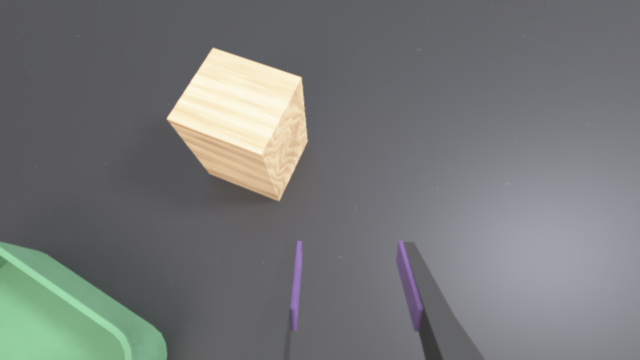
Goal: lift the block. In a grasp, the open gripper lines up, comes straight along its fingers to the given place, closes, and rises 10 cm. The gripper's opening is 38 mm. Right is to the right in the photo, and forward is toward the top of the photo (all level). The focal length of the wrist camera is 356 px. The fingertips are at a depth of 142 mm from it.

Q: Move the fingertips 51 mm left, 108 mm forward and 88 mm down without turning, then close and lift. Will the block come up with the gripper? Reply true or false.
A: false

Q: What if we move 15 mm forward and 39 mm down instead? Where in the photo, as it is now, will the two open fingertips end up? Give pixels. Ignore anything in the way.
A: (306, 234) and (380, 234)

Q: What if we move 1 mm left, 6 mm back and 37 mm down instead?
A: (303, 277) and (381, 277)

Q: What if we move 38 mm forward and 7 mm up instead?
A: (302, 157) and (393, 157)

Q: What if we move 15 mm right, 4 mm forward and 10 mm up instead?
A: (339, 234) and (440, 234)

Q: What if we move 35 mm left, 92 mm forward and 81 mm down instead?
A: (261, 141) and (315, 141)

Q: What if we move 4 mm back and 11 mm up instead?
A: (299, 254) and (403, 255)

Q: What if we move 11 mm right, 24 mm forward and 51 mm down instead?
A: (327, 224) and (396, 224)

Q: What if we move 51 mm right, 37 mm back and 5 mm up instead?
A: (445, 354) and (556, 354)
